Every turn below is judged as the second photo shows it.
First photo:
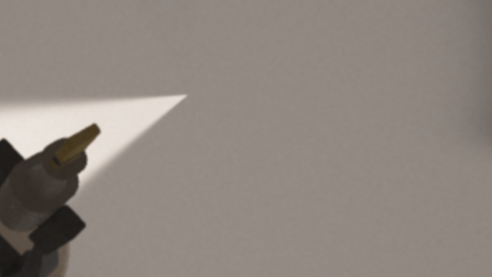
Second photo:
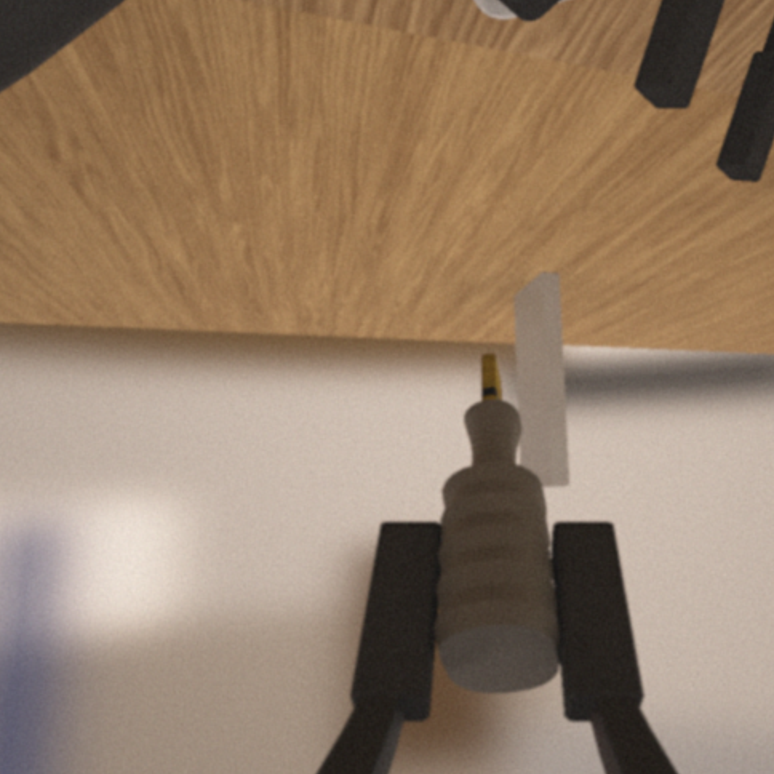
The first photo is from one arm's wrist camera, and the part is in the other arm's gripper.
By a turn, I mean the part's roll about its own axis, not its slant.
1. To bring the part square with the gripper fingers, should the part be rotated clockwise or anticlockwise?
Clockwise
